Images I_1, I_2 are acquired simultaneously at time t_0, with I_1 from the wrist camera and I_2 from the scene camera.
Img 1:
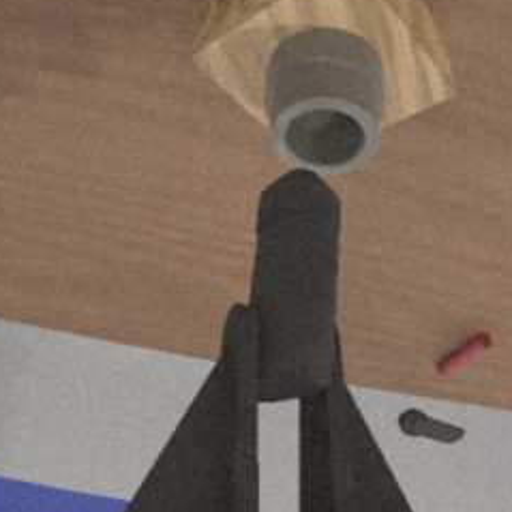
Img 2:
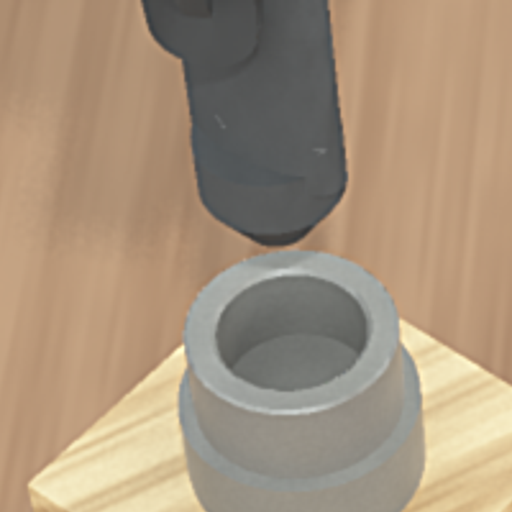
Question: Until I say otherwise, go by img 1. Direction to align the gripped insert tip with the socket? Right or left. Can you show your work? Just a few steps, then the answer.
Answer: Tip at (302, 180), socket at (324, 139)
Gap along the axis ≈ 13.5 mm
Pushed straight in, it lands at (304, 137)
Its miss has a component of 20.1 px left
Scale that way ≈ 4.32 px/mm
Offset = 20.1 / 4.32 = 4.7 mm
Final answer: Right
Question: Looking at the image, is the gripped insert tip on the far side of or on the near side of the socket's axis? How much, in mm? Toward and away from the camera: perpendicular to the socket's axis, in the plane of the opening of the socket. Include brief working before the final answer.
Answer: Img 1: tip at (302, 180), socket at (324, 139)
Img 2: tip at (278, 222), socket at (291, 328)
Let g be the gap along the axis, d the offset away from img 1's camera, and s the offset to the right in img 1
s ≈ -4.7 mm
In img 1 it looks 9.1 mm out along the axis: 0.7 g + 0.71 d + 0.01 s = 9.1
In img 2 it looks 0.0 mm across the axis (right is positive): -0.99 d + 0.1 s = 0.0
Solving: g = 13.5 mm, d = -0.5 mm
Final answer: 0.5 mm to the near side
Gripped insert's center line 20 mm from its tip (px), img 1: (295, 254)
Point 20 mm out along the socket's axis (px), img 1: (322, 205)
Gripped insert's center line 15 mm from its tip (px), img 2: (266, 128)
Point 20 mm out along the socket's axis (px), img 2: (277, 213)
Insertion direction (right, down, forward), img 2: [0.00, 0.55, 0.83]
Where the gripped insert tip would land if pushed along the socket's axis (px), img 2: (287, 299)
